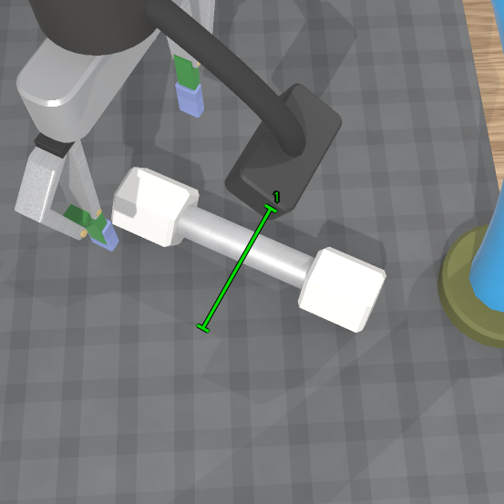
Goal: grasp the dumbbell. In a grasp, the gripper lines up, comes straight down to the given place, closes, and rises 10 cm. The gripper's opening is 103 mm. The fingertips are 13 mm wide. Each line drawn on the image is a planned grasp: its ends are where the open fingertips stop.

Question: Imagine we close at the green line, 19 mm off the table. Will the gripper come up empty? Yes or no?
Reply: No
